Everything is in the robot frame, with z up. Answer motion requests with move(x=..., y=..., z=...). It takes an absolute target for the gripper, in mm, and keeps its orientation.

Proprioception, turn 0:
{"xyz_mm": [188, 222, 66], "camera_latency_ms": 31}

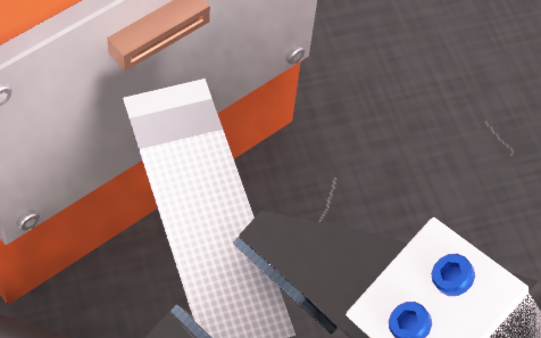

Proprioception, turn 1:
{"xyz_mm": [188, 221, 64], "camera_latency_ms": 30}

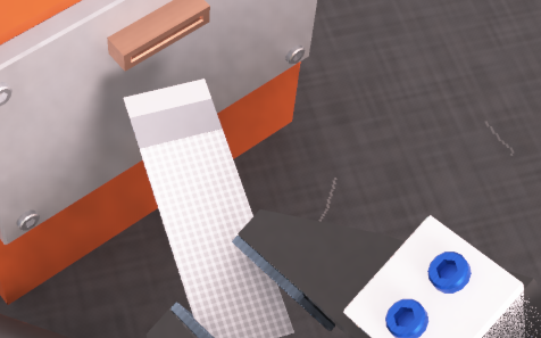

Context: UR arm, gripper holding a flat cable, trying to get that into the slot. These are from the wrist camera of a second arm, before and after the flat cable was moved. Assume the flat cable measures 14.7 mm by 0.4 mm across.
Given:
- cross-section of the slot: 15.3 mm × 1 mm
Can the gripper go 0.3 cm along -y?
move(x=188, y=218, z=64)
